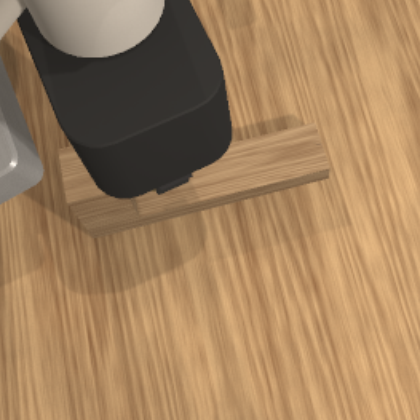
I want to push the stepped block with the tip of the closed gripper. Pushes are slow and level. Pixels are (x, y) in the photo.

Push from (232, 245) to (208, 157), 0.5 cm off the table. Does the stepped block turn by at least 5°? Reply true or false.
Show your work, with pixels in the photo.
In the photo, it goes mostly up.
The center of mass is at (167, 181). Projected to the push's height, it's at (170, 190).
The push's line passes right of the center of mass.
Pushing up, right of the center of mass, turns it counterclockwise.
Answer: true
